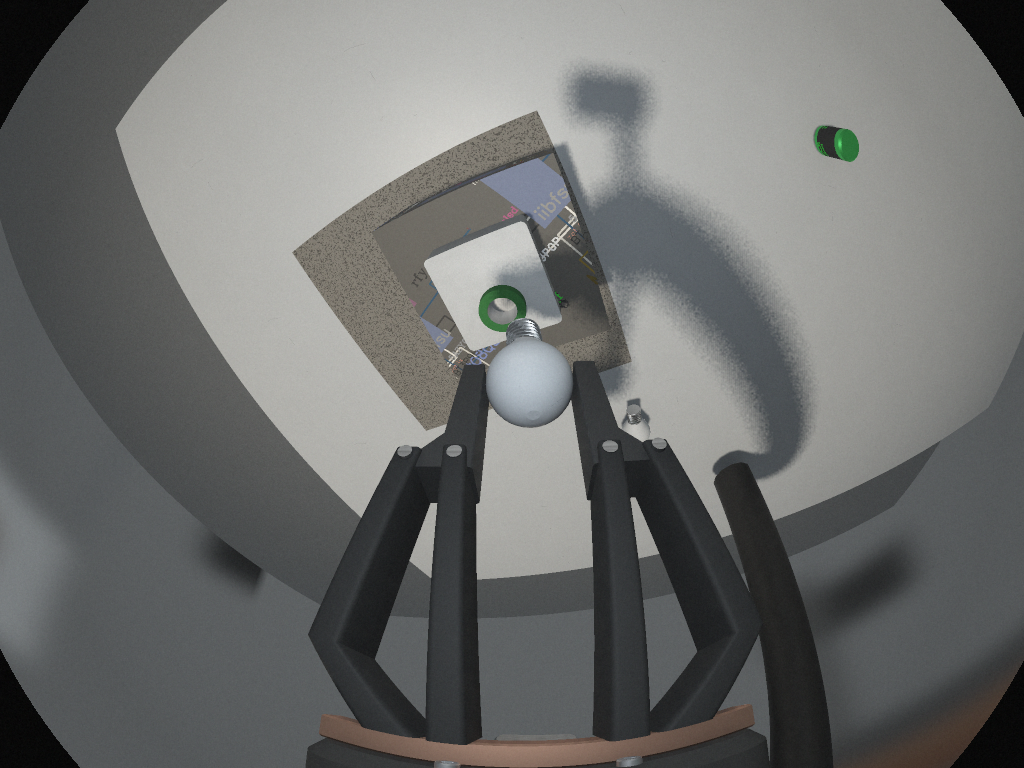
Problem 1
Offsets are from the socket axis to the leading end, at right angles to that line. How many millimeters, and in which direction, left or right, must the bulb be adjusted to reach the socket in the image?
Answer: 11 mm, left
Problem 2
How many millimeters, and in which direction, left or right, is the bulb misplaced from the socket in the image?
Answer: 11 mm, right
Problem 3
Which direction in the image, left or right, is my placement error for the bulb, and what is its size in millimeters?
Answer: Right, 11 mm
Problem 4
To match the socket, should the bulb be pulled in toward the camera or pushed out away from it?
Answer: Pushed out
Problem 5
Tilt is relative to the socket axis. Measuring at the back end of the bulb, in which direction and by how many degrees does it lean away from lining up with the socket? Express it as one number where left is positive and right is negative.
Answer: -4°
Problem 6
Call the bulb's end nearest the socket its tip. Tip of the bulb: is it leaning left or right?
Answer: Left.
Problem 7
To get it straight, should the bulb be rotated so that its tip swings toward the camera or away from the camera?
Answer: Away from the camera
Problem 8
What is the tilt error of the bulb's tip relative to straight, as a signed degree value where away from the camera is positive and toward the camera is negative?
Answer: -3°
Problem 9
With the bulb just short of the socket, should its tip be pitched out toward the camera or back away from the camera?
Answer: Back away from the camera
